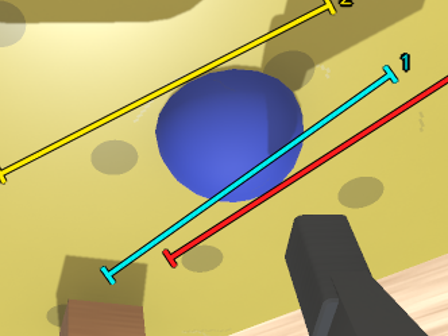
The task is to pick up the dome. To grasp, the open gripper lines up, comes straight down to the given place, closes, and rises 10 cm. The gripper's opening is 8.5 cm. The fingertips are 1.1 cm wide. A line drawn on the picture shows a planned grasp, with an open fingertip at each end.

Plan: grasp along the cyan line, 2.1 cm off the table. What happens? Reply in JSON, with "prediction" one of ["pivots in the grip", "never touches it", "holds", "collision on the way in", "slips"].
{"prediction": "never touches it"}
